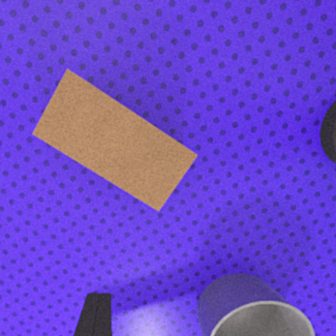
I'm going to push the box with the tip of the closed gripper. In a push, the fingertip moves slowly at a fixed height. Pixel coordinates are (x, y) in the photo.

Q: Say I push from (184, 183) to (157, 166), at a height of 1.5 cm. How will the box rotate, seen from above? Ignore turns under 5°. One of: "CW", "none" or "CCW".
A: none
